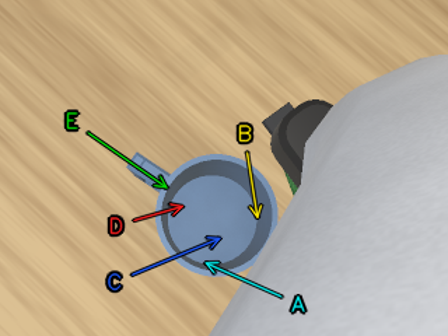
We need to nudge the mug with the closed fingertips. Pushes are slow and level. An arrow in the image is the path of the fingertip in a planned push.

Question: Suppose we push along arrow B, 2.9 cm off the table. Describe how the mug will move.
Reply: It slides, and turns clockwise by about 45° (seen from above).
